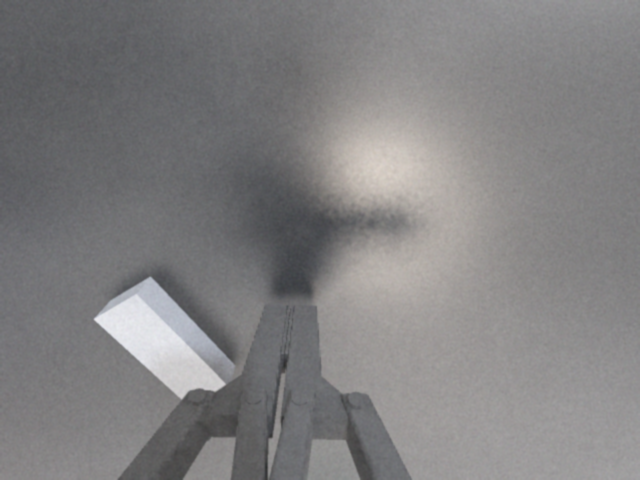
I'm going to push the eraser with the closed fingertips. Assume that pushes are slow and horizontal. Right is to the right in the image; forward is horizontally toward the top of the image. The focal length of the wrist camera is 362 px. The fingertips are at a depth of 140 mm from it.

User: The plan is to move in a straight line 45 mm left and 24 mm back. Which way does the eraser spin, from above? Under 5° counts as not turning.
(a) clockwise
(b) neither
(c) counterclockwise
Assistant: a

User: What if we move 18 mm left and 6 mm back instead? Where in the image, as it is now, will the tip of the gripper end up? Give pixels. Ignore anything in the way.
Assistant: [244, 325]

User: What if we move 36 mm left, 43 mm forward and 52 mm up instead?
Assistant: [92, 302]

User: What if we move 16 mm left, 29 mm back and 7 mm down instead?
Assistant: [257, 357]
